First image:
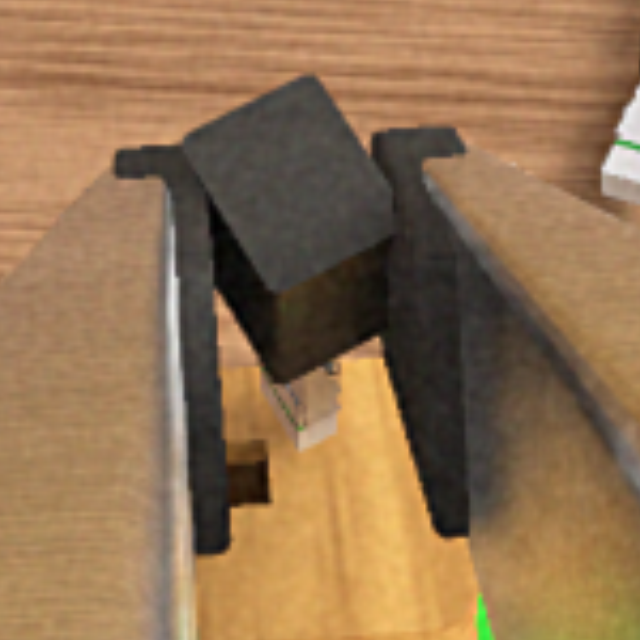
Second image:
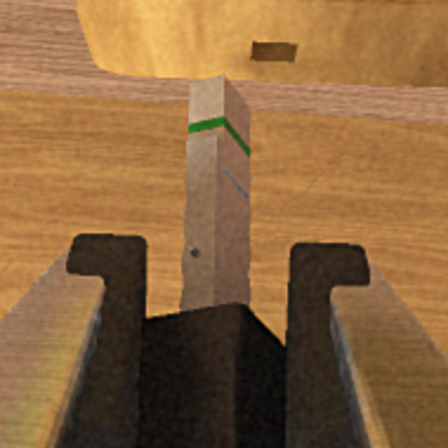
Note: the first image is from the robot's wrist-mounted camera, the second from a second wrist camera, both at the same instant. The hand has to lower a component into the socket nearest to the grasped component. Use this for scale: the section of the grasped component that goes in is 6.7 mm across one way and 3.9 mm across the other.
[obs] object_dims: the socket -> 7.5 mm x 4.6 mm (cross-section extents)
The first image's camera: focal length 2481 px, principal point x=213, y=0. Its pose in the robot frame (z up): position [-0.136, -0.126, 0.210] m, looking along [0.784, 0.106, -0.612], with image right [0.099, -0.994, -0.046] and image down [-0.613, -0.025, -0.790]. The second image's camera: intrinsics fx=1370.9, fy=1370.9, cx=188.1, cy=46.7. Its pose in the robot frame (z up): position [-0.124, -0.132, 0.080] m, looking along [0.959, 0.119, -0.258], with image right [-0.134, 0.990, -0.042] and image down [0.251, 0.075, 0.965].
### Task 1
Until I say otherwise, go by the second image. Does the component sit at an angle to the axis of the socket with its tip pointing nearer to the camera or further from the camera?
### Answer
further
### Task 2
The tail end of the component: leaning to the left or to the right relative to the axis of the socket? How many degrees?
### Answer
right, 1°
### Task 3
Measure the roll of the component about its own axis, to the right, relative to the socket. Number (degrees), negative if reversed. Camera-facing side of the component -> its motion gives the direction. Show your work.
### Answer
Across its tip, its midline runs from x=203, y=98 to x=237, y=90
Matched to the socket, that would run from x=202, y=93 to x=239, y=94
So it's rolled about 25° to the left
Final answer: -25
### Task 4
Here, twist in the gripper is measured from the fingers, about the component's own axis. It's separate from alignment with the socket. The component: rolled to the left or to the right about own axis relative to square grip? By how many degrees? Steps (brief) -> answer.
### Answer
Across its tip, its midline runs from x=203, y=98 to x=237, y=90
Square in the fingers, that would run from x=202, y=93 to x=239, y=94
So it's rolled about 25° to the left
Final answer: left, 25°
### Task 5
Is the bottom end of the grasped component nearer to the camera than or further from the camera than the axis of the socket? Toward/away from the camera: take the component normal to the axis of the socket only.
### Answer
further
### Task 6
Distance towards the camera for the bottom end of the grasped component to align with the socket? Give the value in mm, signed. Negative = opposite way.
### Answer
3.0
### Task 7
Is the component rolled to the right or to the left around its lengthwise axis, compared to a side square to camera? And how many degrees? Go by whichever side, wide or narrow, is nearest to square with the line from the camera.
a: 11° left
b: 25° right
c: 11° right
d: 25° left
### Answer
d
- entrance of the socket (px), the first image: x=242, y=473
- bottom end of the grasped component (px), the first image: x=298, y=411
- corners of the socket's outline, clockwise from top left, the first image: x=214, y=443, x=266, y=439, x=272, y=504, x=218, y=508
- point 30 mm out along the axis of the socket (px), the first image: x=228, y=221
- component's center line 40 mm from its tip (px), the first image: x=294, y=210
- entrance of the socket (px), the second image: x=273, y=52
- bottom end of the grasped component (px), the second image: x=220, y=94
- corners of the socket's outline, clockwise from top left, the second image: x=252, y=41, x=298, y=43, x=294, y=62, x=250, y=60
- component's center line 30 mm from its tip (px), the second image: x=215, y=367
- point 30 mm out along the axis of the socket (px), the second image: x=265, y=352
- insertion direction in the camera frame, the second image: [0.04, -0.97, 0.26]
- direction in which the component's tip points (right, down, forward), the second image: [0.03, -0.81, 0.59]
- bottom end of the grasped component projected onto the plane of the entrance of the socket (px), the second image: x=222, y=58
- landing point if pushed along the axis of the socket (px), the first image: x=299, y=442
